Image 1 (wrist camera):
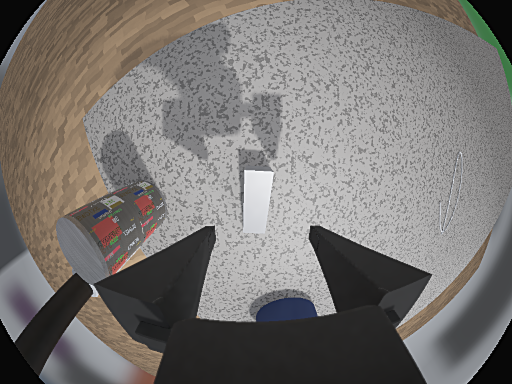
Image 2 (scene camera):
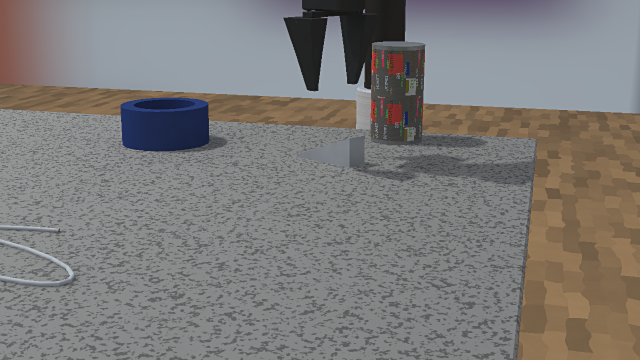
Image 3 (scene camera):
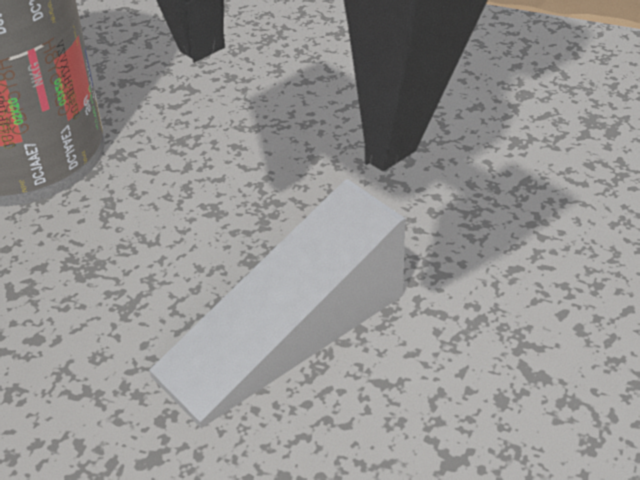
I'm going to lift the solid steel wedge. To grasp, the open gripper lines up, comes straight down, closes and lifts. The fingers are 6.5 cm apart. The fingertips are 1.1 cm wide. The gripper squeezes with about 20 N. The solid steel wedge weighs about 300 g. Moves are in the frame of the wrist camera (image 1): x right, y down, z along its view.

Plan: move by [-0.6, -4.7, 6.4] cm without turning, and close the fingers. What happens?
It's held firmly, and lifts cleanly.
